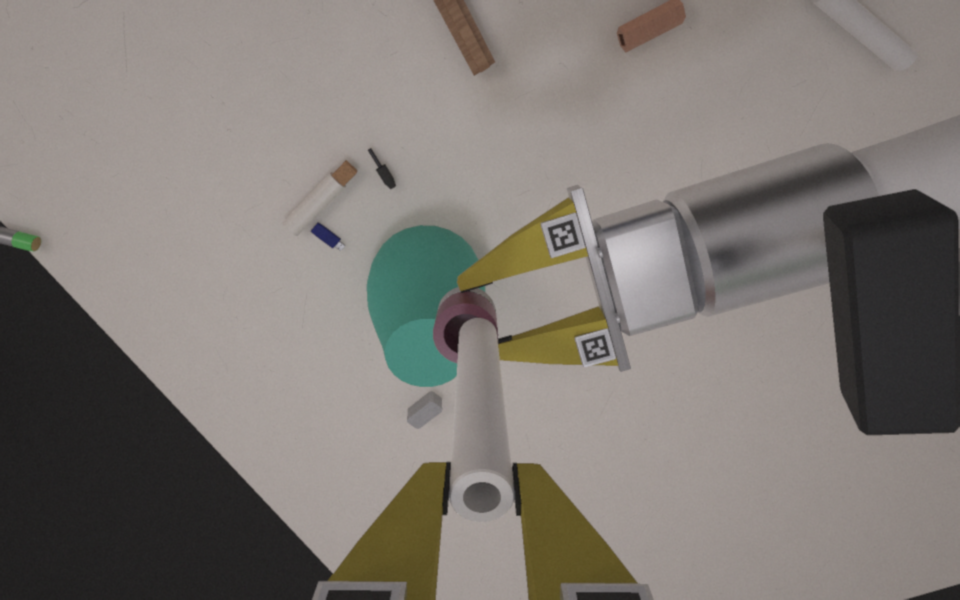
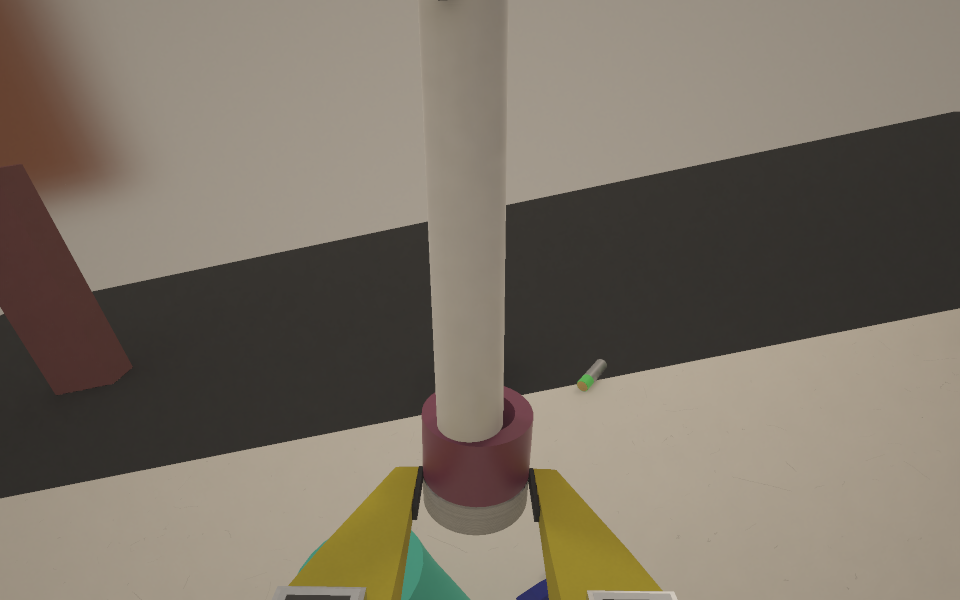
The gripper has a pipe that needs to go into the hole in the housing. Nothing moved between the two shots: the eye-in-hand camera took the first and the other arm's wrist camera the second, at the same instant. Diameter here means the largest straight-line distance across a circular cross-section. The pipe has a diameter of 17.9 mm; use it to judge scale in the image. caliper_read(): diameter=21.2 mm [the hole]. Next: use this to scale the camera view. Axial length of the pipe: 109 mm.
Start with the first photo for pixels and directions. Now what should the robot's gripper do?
Move the pipe 6.0 mm left. Then guide it straight in.
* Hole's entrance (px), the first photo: (465, 334)
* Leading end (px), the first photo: (478, 335)
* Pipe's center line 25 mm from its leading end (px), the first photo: (478, 358)
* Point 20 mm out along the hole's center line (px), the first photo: (464, 351)
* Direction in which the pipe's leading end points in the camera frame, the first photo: [-0.01, -0.34, 0.94]
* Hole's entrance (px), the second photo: (477, 410)
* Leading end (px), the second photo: (470, 421)
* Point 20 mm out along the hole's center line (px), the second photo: (479, 347)
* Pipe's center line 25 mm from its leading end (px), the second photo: (468, 338)
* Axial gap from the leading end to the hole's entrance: 0.4 mm
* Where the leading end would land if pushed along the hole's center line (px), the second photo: (470, 422)
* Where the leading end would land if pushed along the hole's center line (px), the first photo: (478, 334)
